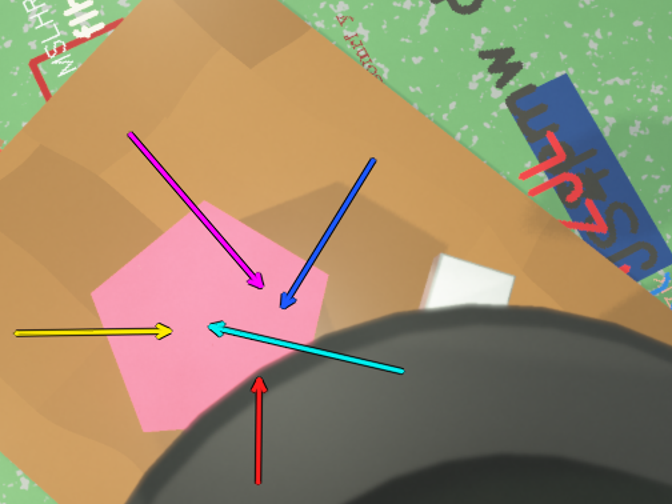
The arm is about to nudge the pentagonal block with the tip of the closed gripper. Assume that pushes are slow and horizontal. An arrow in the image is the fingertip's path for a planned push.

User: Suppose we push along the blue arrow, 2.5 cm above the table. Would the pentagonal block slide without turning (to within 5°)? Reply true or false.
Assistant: false
